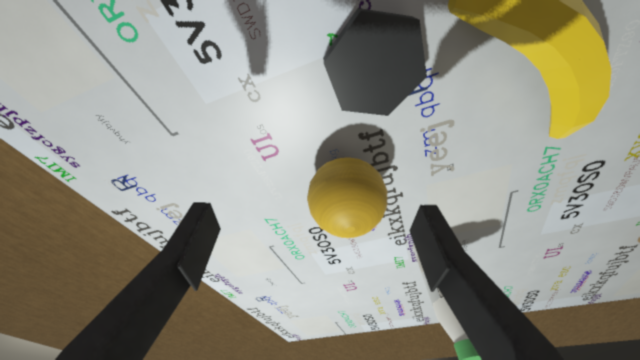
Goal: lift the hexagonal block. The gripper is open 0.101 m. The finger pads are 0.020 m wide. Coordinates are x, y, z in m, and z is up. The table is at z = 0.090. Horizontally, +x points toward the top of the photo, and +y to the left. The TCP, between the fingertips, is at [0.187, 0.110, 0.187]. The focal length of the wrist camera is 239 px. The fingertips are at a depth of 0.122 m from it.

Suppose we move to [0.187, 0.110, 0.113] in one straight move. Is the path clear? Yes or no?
Yes

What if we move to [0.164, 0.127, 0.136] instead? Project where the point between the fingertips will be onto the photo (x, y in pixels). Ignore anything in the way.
[293, 184]

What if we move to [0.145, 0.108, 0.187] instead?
[319, 260]
